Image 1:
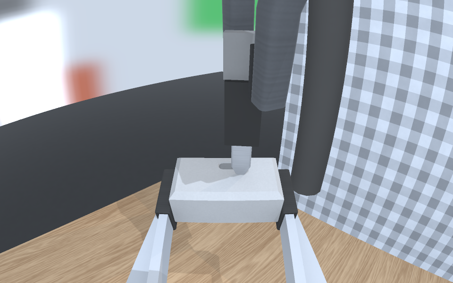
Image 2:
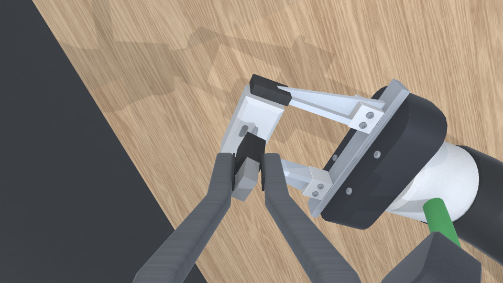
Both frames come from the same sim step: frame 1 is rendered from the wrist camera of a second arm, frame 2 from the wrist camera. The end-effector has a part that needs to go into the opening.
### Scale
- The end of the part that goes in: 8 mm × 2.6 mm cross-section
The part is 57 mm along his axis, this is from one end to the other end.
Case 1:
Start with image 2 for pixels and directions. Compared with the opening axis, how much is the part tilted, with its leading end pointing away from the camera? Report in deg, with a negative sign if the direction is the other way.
+2
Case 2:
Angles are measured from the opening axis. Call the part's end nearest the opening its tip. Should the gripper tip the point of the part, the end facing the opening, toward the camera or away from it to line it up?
Toward the camera
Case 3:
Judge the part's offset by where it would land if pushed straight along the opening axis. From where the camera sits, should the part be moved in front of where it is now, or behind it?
behind
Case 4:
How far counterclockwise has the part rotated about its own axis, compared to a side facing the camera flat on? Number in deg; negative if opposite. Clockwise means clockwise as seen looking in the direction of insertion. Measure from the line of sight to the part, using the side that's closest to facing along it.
-19
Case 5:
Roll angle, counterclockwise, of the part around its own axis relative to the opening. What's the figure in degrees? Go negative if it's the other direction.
-5
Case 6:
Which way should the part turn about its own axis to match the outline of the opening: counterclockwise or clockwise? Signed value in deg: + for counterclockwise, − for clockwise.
+5
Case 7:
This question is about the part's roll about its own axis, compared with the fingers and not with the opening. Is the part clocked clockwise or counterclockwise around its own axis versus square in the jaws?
clockwise
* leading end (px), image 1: [240, 173]
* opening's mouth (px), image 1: [229, 165]
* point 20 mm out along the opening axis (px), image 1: [229, 128]
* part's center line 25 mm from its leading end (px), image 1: [242, 120]
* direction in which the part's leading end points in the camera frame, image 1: [0.00, 0.84, 0.54]
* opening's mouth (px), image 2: [243, 131]
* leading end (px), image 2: [254, 128]
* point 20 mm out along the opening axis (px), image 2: [243, 150]
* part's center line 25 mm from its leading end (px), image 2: [250, 151]
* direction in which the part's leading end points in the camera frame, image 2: [0.09, -0.52, 0.85]
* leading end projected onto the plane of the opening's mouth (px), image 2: [254, 128]
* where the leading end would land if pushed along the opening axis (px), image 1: [240, 174]
